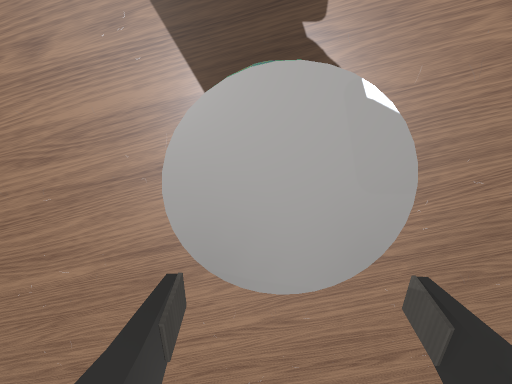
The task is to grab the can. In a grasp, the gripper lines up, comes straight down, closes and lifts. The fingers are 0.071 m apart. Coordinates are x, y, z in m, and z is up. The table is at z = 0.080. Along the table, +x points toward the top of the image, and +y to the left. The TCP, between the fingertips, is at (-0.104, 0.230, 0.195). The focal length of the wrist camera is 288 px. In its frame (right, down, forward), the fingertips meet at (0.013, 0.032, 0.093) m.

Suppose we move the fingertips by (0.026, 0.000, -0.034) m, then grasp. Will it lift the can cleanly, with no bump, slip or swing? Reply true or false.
false

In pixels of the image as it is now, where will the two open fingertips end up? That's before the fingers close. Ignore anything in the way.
(198, 174) and (379, 177)
